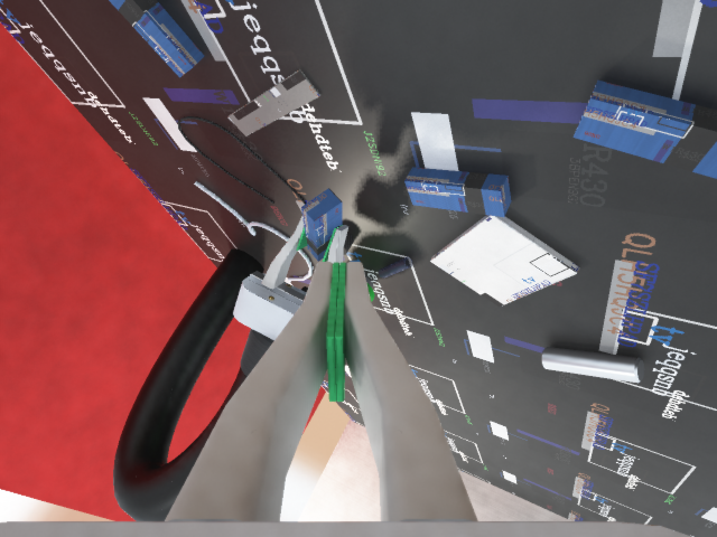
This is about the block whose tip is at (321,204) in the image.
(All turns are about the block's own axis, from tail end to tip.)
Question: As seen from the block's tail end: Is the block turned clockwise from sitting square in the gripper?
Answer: No
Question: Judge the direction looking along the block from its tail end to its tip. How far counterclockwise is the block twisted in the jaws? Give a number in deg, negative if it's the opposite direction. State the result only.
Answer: +22
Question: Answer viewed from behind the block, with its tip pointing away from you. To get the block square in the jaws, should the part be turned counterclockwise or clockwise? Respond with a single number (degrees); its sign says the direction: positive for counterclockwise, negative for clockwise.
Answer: -22
